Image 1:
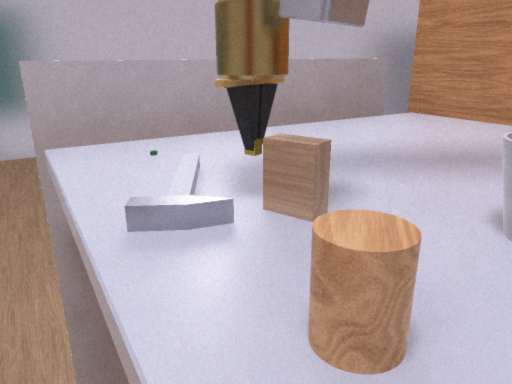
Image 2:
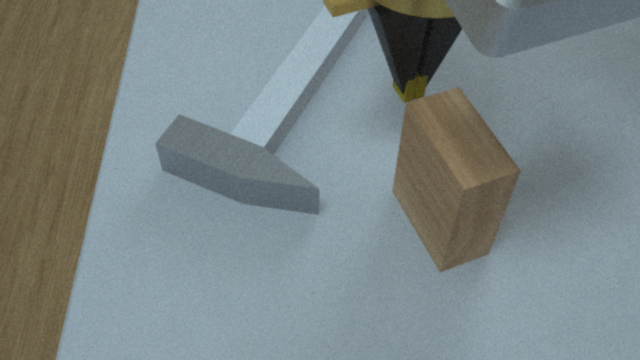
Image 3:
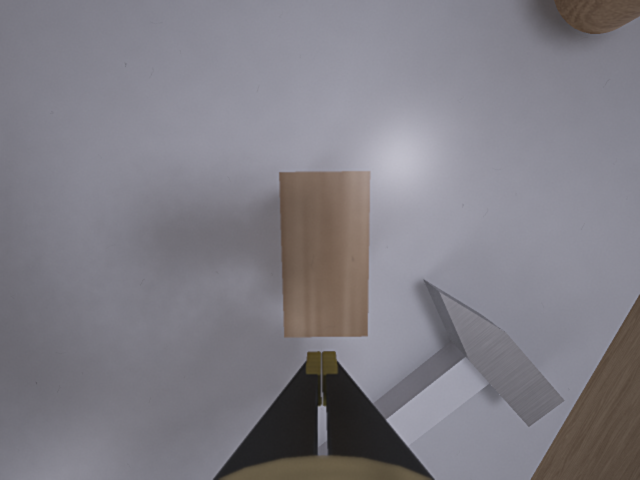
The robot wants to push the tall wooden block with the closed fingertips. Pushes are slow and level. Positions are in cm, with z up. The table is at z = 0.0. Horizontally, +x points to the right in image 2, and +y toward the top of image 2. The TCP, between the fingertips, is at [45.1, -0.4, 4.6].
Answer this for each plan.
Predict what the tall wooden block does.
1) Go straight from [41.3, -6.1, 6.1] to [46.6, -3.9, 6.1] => It starts to tip over.
